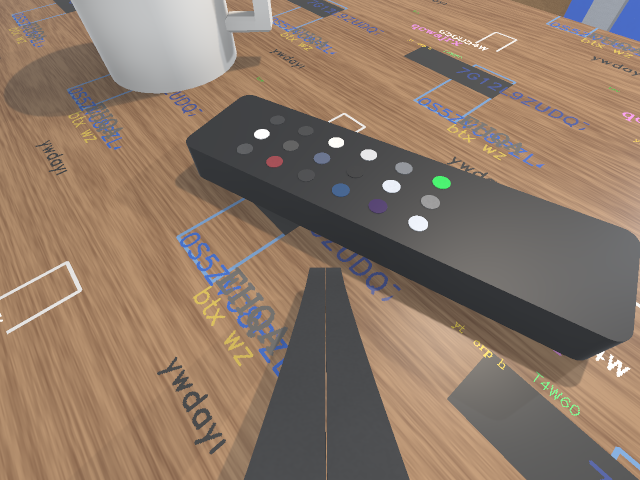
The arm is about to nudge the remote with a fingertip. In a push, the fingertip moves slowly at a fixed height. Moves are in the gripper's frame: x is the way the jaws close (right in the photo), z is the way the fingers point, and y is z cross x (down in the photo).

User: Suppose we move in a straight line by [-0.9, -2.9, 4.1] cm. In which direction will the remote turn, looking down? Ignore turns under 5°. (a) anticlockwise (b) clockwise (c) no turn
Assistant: b

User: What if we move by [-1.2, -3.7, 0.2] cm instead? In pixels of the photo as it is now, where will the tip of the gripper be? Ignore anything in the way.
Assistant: [287, 172]
